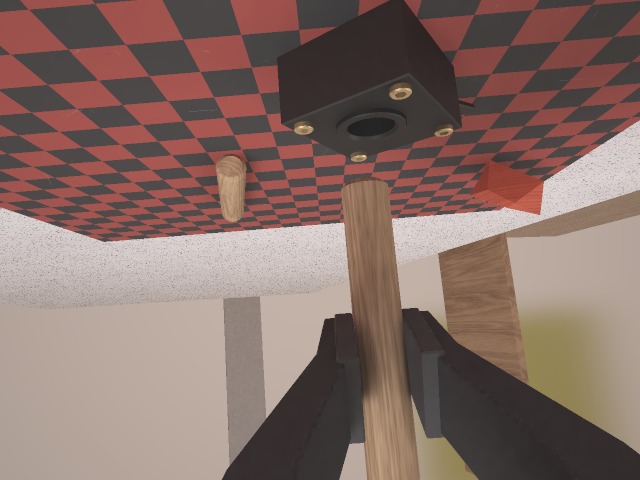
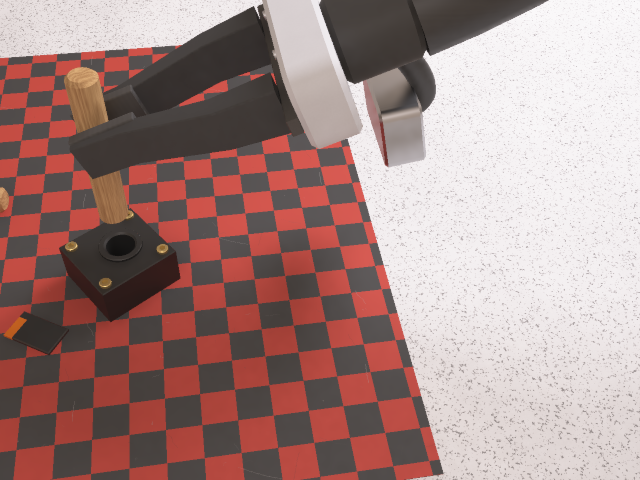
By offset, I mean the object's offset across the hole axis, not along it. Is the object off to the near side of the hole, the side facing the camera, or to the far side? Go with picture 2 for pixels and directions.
far
